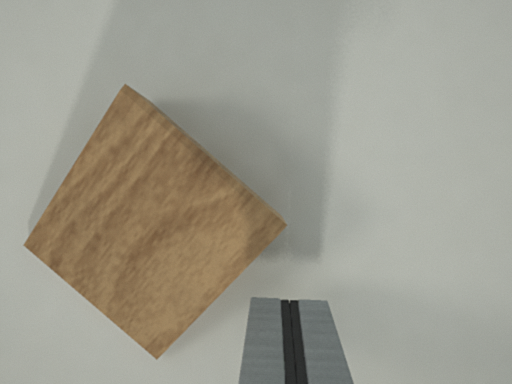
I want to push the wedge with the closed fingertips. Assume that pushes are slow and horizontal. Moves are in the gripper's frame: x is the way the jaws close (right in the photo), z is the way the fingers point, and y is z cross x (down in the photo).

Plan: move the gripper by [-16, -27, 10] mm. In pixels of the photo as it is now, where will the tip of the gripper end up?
[236, 222]

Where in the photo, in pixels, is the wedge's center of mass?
[164, 213]

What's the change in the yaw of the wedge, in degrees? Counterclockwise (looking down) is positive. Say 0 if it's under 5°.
24

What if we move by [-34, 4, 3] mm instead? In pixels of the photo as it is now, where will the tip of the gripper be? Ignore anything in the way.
[170, 324]

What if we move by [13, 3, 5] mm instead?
[330, 325]
